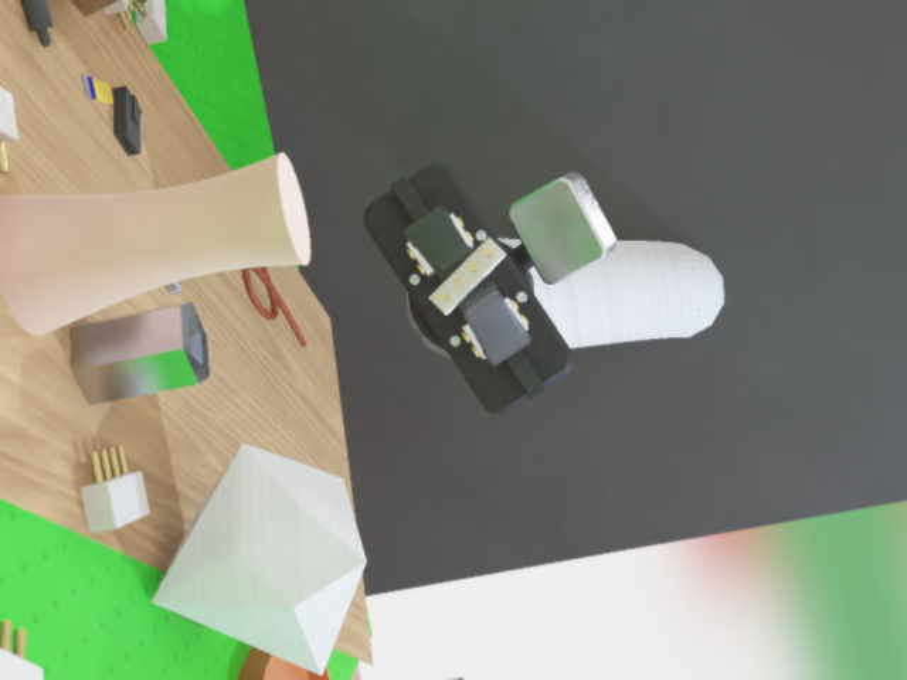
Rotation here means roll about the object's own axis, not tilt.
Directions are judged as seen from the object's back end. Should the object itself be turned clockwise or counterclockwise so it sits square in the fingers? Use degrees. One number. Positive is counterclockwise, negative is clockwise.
+12
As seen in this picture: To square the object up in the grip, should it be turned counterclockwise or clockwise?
clockwise
